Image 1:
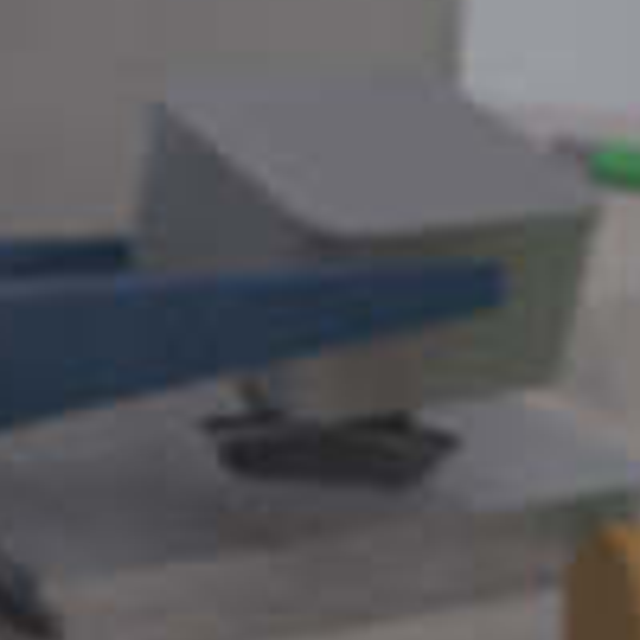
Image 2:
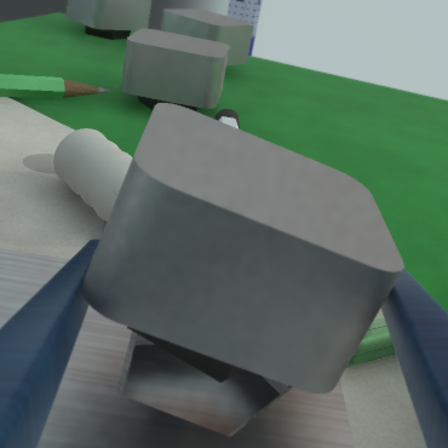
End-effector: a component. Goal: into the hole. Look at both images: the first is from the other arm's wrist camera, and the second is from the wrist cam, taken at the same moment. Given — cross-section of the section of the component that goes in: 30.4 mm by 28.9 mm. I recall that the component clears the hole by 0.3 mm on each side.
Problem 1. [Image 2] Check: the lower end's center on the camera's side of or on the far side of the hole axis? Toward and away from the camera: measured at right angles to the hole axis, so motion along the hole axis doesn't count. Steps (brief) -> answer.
Image 2: lower end at [198, 323], hole at [202, 369]
Image 1: lower end at [328, 370], hole at [327, 444]
Let g be the gap along the axis, d the offset away from image 2's camera, and s the offset to the right in image 2
s ≈ -2.2 mm
In image 2 it looks 7.6 mm out along the axis: 0.82 g + 0.58 d + 0.01 s = 7.6
In image 1 it looks -0.3 mm across the axis (right is positive): 0.86 d + 0.51 s = -0.3
Solving: g = 8.6 mm, d = 1.0 mm
So: far side
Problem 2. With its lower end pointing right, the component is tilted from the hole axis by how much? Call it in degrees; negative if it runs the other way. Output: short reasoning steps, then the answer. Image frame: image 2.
Lower end at [198, 323]
30 mm back along its center line: [266, 180]
If it were straight, that would be at [227, 169]
The difference has a component of 40.5 px right
At about 6.03 px/mm, that's 40.5 / 6.03 = 6.7 mm
Its top leans asin(6.7 / 30) = 13° that way, so its lower end points left
So: -13
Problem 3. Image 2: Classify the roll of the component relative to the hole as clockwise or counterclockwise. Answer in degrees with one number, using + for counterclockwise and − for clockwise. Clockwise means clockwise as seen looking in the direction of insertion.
0
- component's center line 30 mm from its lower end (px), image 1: [372, 146]
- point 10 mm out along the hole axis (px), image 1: [331, 365]
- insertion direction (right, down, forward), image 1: [-0.02, 0.97, 0.25]
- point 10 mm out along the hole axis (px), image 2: [211, 322]
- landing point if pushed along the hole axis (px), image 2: [191, 363]
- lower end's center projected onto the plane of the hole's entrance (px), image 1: [325, 437]
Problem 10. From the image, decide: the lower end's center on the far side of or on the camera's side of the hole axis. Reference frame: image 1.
far side
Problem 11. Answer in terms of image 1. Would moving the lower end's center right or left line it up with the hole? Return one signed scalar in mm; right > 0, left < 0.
0.3
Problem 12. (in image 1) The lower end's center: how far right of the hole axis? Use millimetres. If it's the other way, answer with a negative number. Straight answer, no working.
-0.3
